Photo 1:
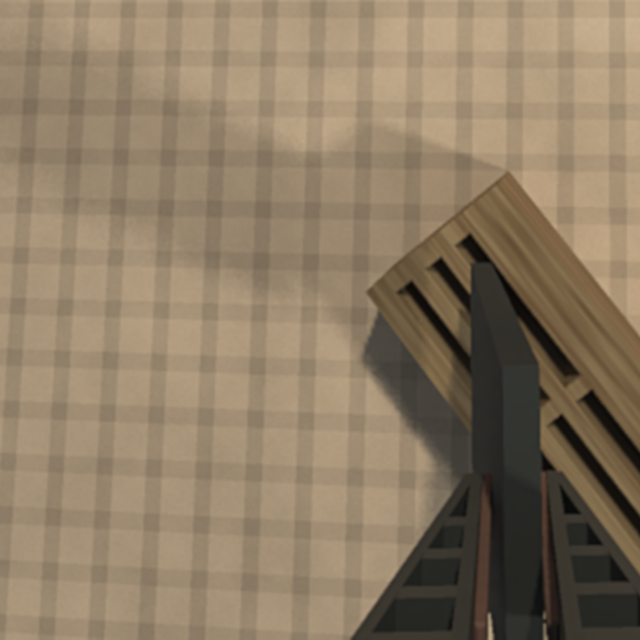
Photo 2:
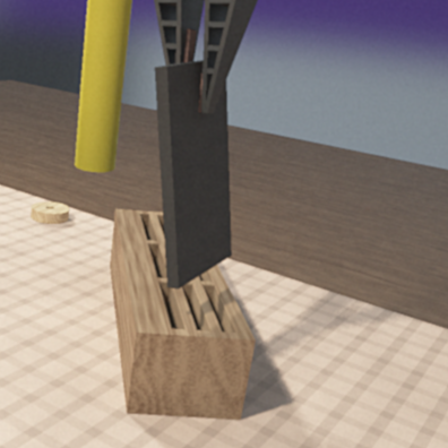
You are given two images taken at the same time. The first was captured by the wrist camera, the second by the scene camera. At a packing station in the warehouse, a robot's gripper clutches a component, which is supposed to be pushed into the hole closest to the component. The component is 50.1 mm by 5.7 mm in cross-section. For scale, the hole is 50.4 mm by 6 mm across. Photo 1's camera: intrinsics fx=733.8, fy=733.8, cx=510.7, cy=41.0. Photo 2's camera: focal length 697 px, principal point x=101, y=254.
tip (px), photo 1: x=481, y=360
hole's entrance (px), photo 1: x=486, y=333
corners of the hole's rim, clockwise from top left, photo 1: x=424, y=269, x=440, y=256, x=550, y=399, x=534, y=412
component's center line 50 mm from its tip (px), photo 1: x=498, y=434
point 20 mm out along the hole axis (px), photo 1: x=478, y=357
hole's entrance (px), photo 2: x=194, y=305
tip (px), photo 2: x=201, y=271
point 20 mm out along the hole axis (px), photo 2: x=201, y=264
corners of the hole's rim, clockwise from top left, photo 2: x=180, y=282, x=192, y=283, x=211, y=330, x=197, y=329
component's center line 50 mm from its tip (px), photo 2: x=196, y=161
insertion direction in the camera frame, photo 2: [-0.09, 0.93, 0.35]
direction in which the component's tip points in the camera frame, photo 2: [0.08, 0.95, 0.29]
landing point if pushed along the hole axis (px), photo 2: x=196, y=303
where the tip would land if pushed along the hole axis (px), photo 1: x=488, y=340

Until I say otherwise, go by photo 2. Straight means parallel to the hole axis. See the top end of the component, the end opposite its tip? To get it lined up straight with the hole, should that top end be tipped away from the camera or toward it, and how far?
Toward the camera, 2 degrees.

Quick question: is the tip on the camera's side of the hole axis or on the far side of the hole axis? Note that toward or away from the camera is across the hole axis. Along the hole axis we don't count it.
far side

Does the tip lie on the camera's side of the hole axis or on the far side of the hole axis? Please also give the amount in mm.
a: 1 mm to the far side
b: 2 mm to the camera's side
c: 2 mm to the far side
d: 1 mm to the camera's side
c

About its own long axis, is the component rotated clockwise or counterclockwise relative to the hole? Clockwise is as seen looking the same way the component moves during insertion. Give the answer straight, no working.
clockwise

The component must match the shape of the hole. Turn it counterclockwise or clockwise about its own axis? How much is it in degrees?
counterclockwise, 38°

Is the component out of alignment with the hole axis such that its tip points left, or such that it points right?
right
